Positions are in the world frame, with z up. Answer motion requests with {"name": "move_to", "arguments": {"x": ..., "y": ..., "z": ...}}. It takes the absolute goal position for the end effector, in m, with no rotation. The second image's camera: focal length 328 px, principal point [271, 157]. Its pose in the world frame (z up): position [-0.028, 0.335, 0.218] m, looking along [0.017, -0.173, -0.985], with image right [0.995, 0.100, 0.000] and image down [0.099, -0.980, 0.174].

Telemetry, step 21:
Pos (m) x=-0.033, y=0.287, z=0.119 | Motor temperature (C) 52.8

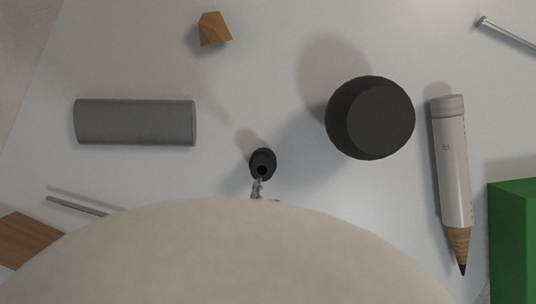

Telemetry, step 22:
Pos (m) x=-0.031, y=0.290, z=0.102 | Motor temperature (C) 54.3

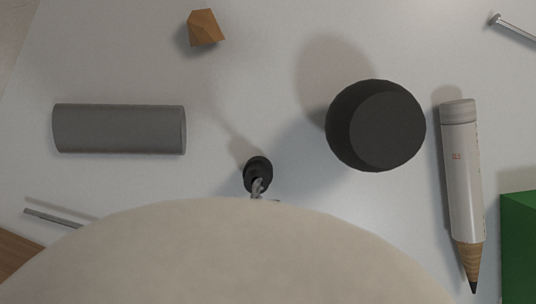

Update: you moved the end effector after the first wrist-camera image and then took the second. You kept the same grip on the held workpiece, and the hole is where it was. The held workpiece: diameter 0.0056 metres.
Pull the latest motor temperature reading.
54.3 C
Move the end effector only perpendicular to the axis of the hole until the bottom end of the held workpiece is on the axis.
{"name": "move_to", "arguments": {"x": -0.032, "y": 0.288, "z": 0.102}}
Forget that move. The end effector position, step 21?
x=-0.033, y=0.287, z=0.119
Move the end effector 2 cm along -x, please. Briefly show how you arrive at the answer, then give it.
Now at x=-0.031, y=0.290, z=0.102
Move by x=-0.020, y=0.000, z=0.000
x: -0.031 - 0.020 = -0.051
y: 0.290 + 0.000 = 0.290
z: 0.102 + 0.000 = 0.102
Answer: {"name": "move_to", "arguments": {"x": -0.051, "y": 0.290, "z": 0.102}}
